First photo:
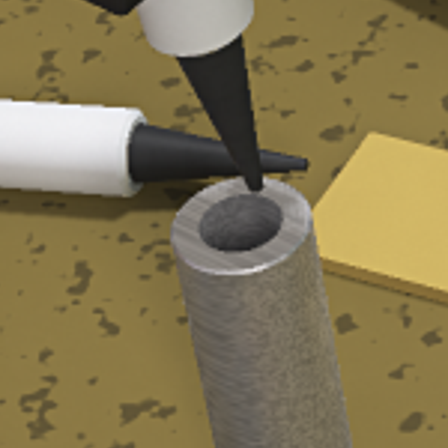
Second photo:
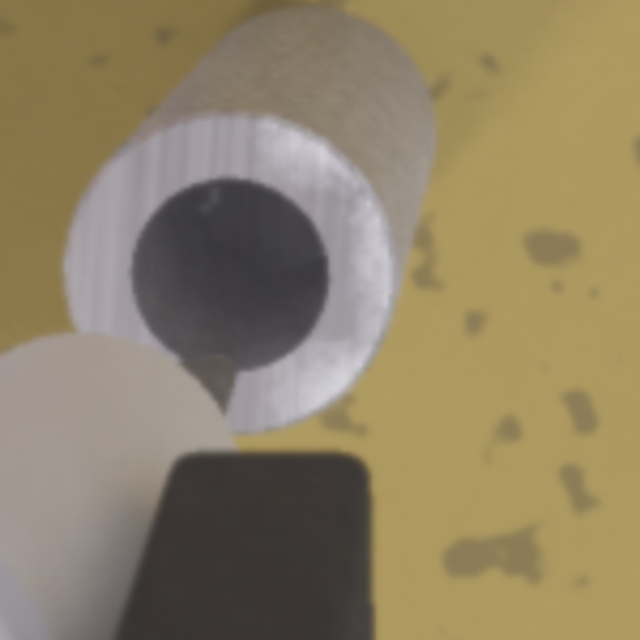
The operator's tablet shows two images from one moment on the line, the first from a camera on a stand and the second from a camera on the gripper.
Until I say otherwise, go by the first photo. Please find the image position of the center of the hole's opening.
(240, 223)
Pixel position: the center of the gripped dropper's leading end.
(256, 187)
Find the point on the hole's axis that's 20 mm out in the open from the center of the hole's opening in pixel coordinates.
(219, 116)
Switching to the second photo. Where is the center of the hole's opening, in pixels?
(230, 275)
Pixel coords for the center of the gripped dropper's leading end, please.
(219, 372)
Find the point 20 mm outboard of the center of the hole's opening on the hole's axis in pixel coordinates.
(187, 353)
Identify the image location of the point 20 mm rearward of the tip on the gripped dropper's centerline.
(142, 441)
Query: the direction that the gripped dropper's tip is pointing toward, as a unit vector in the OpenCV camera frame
[0.08, -0.06, 1.00]
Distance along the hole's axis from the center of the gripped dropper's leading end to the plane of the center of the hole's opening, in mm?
8.1 mm
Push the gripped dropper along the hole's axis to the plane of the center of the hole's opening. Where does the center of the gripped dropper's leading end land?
(235, 340)
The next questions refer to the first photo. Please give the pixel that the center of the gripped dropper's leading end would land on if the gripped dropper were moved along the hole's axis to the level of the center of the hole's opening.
(264, 230)
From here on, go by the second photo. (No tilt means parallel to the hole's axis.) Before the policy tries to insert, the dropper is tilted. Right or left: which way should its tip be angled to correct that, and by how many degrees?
Left, 4.5 degrees
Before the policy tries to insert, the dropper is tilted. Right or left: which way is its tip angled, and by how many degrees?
Right, 4.5 degrees
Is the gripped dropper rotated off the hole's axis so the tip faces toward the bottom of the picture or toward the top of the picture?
down
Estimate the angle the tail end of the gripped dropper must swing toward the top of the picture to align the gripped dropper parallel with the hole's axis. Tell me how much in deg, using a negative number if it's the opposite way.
-4.0
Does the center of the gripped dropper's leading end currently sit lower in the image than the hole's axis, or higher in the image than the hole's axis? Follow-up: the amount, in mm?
4.1 mm lower
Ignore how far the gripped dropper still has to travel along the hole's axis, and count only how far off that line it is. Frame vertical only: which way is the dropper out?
Toward the bottom
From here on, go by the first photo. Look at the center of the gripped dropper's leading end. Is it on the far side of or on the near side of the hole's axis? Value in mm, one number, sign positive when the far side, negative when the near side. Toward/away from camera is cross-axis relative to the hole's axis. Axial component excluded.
-2.6
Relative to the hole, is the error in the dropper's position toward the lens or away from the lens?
Toward the lens
